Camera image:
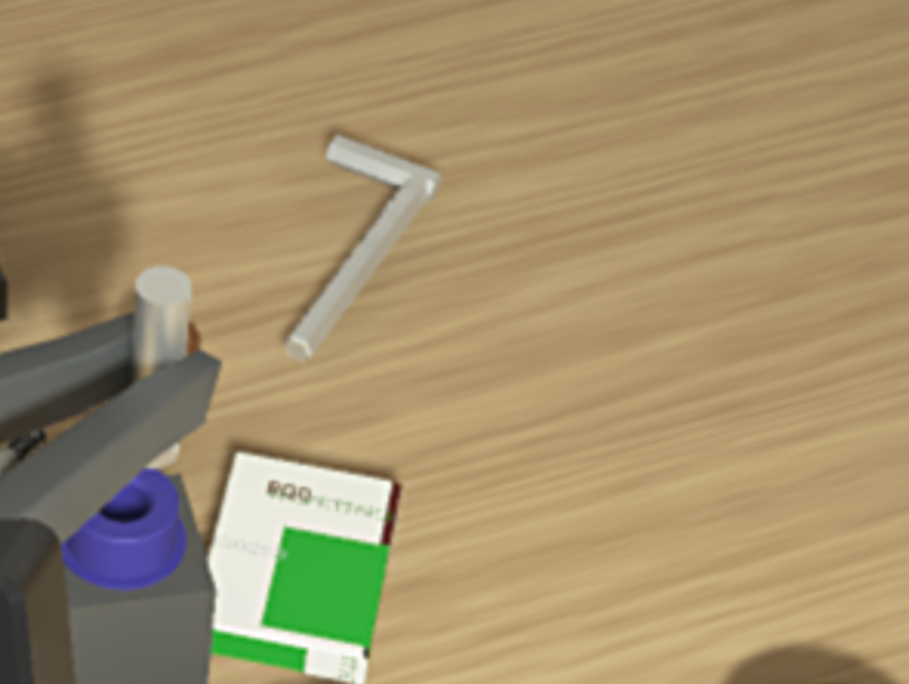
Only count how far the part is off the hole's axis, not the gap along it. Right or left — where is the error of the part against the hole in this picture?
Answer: Right

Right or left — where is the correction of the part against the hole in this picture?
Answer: Left

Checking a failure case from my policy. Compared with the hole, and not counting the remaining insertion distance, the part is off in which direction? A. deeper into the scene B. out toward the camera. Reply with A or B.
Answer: B

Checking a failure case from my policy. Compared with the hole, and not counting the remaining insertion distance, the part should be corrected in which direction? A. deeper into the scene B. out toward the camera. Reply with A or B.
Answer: A
